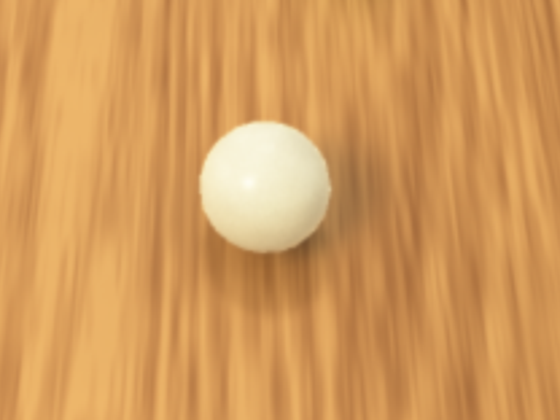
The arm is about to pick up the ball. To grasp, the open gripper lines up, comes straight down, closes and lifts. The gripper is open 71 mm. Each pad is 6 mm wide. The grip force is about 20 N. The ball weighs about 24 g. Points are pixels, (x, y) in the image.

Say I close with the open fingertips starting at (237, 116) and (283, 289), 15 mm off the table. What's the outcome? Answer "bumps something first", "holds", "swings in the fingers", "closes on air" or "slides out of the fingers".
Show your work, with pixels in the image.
Way in: clear.
The fingers overlap it by 27 mm from their tips.
Width at the pads: 42 mm
Once gripped, the pads press on it head-on.
Weight: about 24 g
Center of mass: (264, 187), 2 mm horizontally from the middle of where it's gripped
The pads can hold that.
Answer: holds
